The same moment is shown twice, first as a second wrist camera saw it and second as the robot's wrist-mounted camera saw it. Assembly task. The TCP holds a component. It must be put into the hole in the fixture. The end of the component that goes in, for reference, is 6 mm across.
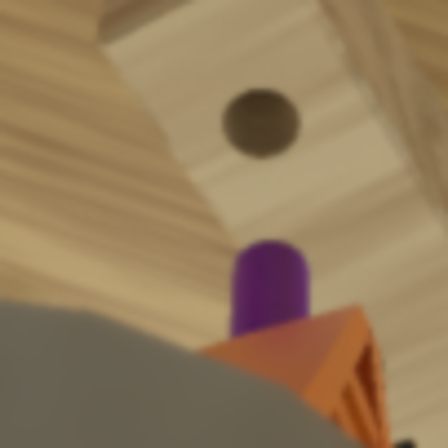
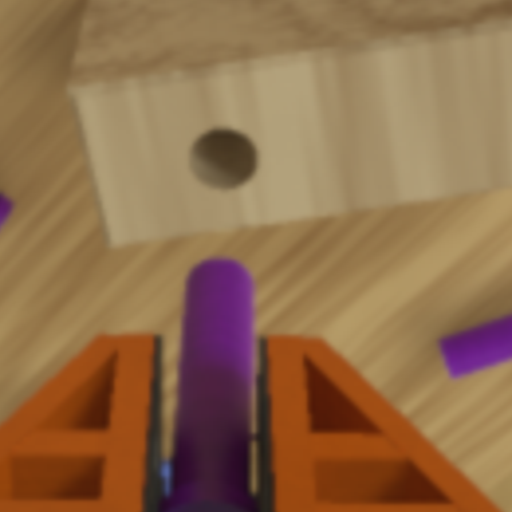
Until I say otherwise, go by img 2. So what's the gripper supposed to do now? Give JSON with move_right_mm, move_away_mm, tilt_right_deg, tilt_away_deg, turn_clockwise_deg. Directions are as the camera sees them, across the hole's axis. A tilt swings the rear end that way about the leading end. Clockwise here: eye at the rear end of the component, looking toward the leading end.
{"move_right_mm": 0.1, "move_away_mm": 1.2, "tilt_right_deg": 1, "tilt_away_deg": 0, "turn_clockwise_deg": 0}
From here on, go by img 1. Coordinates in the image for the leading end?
(270, 272)
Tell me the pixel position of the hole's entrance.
(261, 124)
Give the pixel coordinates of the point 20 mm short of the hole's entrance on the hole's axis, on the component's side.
(258, 237)
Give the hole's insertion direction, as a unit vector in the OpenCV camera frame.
[-0.01, -0.48, 0.88]
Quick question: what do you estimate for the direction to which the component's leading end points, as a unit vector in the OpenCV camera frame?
[-0.01, -0.47, 0.88]
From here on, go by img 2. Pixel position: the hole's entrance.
(223, 159)
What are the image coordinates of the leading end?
(219, 286)
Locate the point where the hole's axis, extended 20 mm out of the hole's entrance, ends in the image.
(221, 261)
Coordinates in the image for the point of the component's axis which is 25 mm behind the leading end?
(210, 474)
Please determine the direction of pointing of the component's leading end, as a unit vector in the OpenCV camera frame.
[0.01, -0.48, 0.88]
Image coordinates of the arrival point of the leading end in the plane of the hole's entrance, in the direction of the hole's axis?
(222, 149)
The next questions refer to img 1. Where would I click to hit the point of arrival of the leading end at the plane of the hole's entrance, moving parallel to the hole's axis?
(272, 119)
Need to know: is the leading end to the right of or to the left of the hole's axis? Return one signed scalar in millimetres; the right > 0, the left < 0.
+1
